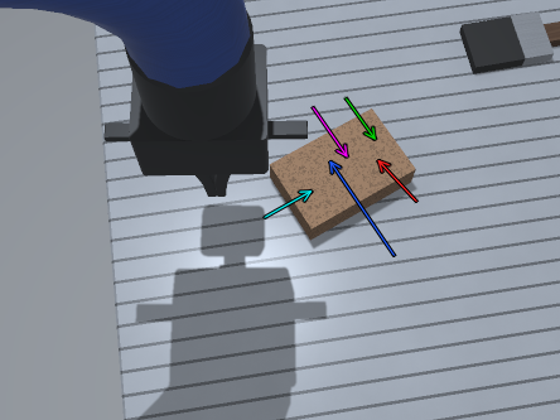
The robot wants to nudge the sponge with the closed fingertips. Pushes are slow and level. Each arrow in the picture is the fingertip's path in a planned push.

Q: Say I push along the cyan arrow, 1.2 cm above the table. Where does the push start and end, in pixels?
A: From (264, 217) to (310, 191)

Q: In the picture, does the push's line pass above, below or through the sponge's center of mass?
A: Through it

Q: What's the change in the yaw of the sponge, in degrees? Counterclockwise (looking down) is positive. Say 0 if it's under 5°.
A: 0
